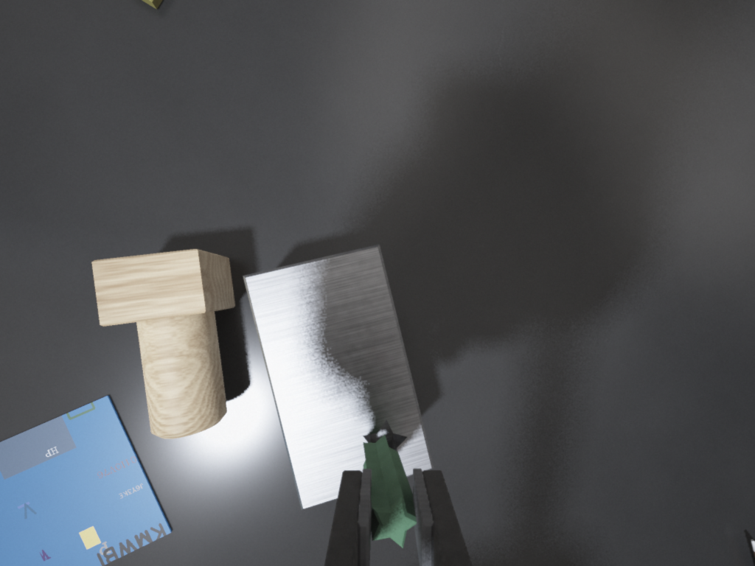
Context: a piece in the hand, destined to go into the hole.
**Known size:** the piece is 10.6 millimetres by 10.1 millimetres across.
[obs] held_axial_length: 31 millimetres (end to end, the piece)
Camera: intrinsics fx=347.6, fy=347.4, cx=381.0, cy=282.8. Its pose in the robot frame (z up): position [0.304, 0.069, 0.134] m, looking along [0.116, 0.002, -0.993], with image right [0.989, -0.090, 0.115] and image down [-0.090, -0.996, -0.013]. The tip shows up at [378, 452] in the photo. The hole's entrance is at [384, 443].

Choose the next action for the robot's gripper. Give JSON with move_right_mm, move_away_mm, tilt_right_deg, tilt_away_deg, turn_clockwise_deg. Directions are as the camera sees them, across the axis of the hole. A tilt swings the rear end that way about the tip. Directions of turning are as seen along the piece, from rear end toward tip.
{"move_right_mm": 2.3, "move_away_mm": -1.1, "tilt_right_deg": 0, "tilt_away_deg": 0, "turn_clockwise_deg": -14}
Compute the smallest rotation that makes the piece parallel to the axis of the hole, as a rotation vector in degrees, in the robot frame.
[0, 0, 0]
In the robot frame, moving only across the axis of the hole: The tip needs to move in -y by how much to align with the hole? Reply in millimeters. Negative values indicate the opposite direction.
-1
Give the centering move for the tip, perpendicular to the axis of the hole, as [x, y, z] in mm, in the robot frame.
[2.1, 1.4, 0.0]
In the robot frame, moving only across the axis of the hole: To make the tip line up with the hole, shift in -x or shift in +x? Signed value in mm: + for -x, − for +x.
-2
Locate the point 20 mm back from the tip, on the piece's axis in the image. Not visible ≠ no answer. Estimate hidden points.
[387, 493]
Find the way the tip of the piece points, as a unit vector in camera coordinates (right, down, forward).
[-0.12, 0.01, 0.99]
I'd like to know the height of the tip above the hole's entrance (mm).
1 mm
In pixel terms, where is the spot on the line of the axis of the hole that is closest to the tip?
[385, 446]
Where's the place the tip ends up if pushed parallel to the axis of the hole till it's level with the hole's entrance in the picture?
[378, 449]
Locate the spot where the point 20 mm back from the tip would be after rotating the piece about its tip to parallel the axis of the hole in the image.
[387, 493]
